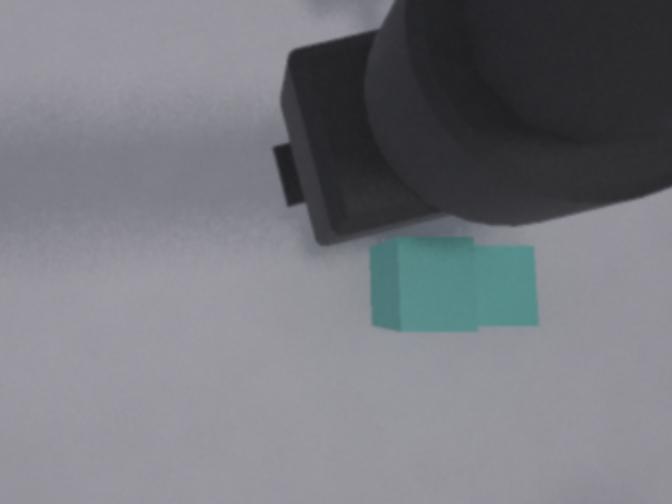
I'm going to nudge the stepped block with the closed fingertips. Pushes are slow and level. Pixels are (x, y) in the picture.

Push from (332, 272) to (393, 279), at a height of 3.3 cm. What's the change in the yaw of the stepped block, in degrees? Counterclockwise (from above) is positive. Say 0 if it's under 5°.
0
